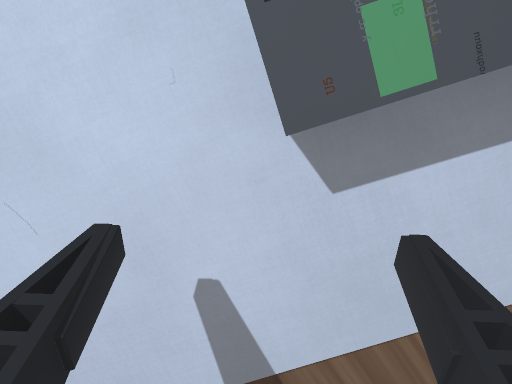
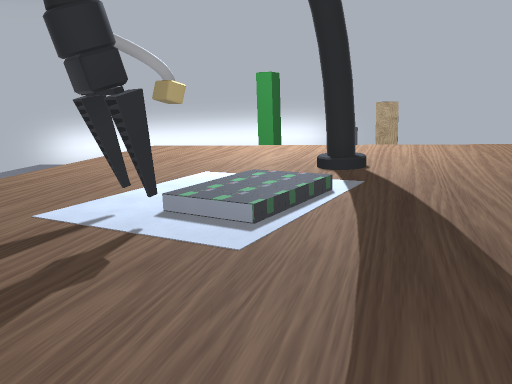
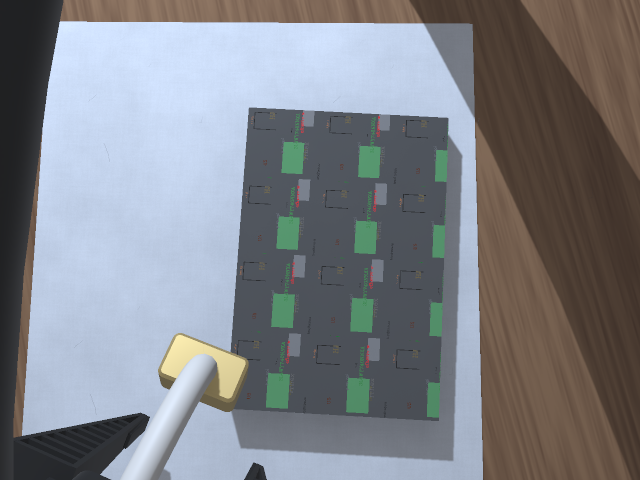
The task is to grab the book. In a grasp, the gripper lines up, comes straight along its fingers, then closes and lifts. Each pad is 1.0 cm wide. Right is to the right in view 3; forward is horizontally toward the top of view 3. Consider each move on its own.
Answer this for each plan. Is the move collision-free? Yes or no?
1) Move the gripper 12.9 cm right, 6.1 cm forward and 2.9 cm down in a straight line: No
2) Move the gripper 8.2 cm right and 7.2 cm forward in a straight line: Yes
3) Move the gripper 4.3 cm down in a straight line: No
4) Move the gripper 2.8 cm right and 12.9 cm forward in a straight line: Yes
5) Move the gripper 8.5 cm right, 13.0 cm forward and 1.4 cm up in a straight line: Yes
